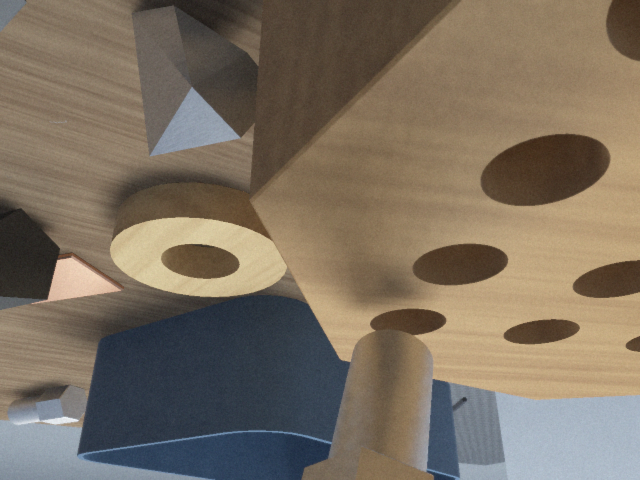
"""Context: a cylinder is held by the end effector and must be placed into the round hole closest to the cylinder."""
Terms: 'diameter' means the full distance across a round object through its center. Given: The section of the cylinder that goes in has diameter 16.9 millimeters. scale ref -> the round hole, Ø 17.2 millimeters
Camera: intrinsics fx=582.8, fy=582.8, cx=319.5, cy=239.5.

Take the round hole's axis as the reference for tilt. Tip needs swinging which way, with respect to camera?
Toward the camera.
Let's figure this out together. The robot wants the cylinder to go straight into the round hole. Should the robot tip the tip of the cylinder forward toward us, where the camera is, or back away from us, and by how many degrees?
Forward toward us, 29.6 degrees.
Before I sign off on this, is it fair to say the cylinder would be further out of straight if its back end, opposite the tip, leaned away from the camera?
No
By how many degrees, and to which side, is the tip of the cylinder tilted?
7.9° to the right
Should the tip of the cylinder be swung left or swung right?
It should be swung left.
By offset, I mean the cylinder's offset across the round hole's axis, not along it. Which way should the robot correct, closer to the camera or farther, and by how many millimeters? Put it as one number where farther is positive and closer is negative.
+6.7 mm
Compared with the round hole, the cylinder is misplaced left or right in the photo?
Left
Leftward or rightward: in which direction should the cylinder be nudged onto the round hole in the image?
Rightward
